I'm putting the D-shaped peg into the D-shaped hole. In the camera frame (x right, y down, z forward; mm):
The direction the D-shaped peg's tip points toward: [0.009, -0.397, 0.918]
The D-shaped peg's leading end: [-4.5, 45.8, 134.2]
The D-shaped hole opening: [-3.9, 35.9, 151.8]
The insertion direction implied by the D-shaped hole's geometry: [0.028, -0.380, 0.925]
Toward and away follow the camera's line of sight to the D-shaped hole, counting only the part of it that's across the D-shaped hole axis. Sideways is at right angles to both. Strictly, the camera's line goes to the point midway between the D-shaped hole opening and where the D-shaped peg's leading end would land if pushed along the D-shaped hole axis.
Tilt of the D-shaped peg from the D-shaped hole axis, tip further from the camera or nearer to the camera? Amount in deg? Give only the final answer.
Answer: nearer, 1°
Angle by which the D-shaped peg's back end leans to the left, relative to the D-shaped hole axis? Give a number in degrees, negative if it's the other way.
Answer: -1
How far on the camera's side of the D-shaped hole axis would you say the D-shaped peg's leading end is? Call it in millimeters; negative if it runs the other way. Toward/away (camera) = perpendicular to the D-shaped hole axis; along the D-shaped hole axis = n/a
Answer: -2
